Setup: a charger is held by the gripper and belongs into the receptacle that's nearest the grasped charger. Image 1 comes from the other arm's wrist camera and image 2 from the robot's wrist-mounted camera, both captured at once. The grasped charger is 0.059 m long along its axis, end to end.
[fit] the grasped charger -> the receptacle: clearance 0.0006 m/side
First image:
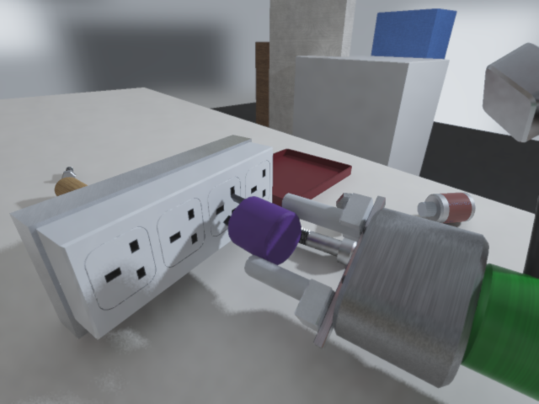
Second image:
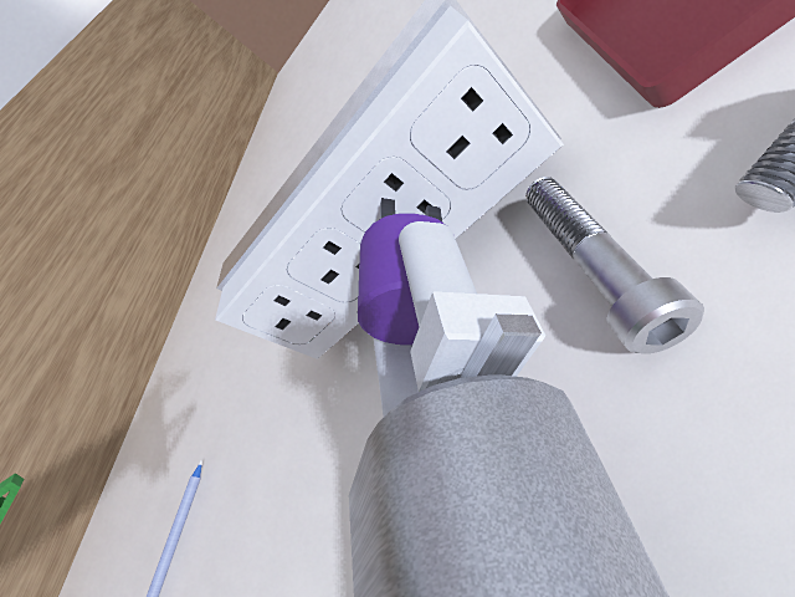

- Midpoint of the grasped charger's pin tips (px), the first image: [231, 212]
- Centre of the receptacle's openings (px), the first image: [226, 206]
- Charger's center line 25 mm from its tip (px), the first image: [252, 223]
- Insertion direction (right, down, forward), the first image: [-0.83, -0.27, 0.50]
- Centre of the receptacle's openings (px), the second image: [397, 209]
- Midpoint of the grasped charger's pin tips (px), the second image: [405, 220]
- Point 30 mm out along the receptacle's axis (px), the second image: [406, 246]
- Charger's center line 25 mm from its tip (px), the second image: [408, 257]
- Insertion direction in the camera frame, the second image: [-0.14, -0.71, 0.69]
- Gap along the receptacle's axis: 6.2 mm
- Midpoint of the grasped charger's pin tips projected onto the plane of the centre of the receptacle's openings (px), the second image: [403, 213]
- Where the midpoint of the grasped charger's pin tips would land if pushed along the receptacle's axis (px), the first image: [226, 210]

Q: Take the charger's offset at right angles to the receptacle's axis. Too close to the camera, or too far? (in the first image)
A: Too far.

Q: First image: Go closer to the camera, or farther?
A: Closer.

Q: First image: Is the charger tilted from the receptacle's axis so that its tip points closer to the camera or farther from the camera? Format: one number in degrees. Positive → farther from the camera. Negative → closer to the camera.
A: +7

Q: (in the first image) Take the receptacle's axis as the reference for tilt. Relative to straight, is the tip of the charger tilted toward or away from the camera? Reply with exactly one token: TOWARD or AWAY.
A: AWAY

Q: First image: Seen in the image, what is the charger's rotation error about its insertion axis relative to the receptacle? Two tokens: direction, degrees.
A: anticlockwise 31

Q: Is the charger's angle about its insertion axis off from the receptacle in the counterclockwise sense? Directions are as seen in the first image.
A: Yes.

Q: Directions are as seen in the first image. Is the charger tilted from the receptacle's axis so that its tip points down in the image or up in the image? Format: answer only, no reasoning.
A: Up

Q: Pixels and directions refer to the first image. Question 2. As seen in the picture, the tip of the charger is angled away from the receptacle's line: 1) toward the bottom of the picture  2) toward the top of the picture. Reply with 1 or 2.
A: 2

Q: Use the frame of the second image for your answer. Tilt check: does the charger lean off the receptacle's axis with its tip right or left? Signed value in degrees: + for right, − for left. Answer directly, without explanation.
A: +7
